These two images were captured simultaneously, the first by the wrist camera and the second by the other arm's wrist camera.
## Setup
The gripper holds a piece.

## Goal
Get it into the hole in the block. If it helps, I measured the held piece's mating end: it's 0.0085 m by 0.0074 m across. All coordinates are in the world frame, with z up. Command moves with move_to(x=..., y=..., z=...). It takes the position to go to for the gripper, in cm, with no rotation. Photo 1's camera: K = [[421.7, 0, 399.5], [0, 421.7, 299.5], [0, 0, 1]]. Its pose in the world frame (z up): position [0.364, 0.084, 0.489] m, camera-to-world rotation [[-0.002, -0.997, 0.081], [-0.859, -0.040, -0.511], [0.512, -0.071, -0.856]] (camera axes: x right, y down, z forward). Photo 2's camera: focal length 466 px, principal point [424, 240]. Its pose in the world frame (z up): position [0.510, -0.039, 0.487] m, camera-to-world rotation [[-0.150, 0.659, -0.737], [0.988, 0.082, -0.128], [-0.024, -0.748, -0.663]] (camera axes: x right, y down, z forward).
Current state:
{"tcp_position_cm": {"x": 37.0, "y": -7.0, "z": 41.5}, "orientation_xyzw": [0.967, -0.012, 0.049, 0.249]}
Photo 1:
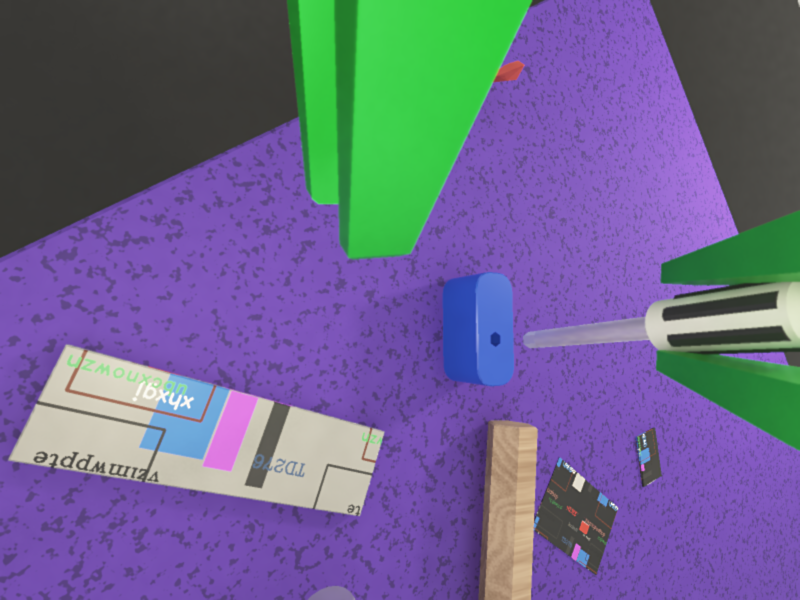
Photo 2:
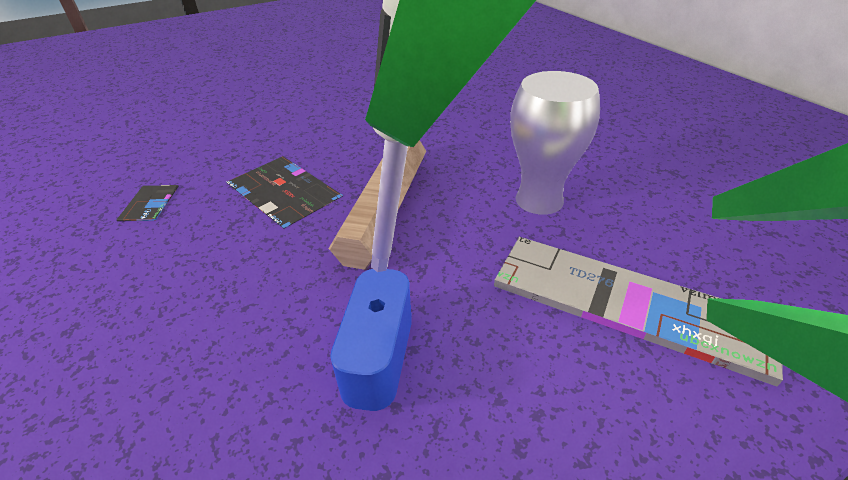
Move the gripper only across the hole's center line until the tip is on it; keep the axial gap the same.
move_to(x=37.0, y=-7.4, z=41.5)

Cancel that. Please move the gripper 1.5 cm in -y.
move_to(x=37.0, y=-8.5, z=41.5)
